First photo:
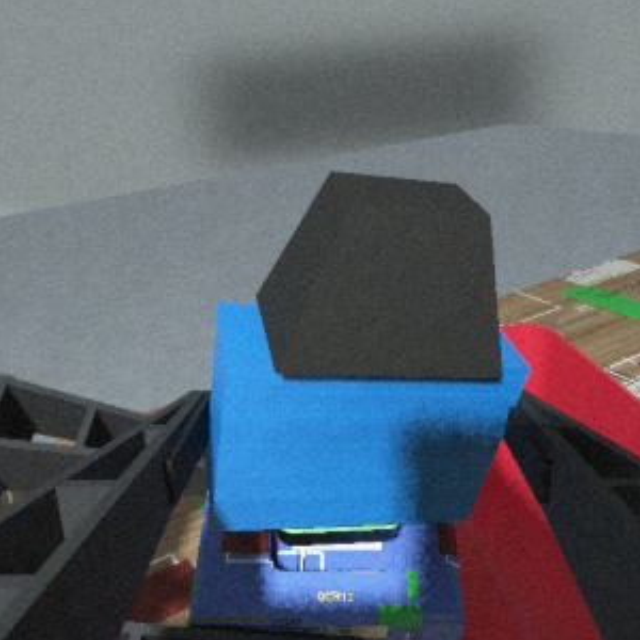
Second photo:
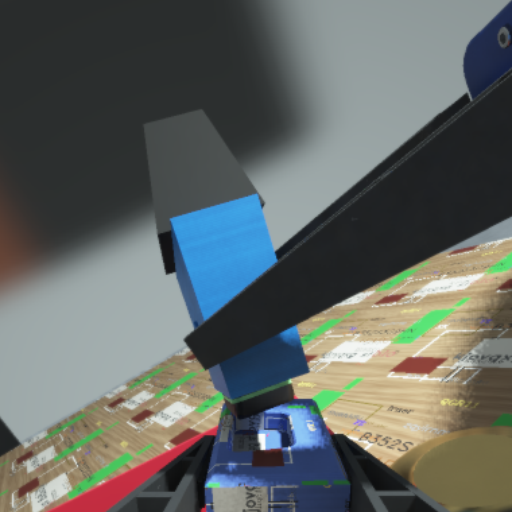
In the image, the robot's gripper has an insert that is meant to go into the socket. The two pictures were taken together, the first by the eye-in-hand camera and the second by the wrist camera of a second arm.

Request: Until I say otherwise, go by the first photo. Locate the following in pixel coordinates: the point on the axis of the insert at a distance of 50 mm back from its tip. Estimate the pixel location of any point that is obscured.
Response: (374, 333)

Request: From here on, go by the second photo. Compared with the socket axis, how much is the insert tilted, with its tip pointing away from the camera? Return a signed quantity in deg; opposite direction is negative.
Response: -11

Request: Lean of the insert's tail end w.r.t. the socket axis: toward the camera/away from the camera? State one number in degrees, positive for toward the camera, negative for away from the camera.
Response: -11

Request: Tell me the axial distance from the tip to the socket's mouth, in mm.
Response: 7.7 mm

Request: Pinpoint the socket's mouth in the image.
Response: (261, 427)

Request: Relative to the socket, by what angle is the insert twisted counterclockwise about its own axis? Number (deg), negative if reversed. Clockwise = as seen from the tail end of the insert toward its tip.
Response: +12

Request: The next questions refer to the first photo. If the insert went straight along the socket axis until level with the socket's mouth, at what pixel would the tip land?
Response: (331, 530)

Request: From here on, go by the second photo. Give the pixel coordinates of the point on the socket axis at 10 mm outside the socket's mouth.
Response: (260, 398)

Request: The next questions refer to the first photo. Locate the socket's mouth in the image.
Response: (331, 531)

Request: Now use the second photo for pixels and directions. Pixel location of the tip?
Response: (259, 405)

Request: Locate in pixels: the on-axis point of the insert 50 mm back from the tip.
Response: (207, 243)

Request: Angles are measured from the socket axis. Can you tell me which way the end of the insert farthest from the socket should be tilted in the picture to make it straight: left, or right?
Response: Right

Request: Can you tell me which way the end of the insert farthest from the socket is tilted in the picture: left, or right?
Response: Left

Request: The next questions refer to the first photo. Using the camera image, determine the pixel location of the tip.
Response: (330, 515)

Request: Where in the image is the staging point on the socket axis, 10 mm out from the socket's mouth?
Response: (330, 512)

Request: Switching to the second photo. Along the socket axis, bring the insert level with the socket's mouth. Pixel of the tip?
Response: (260, 427)

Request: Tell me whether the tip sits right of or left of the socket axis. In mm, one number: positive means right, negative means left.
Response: -0.4
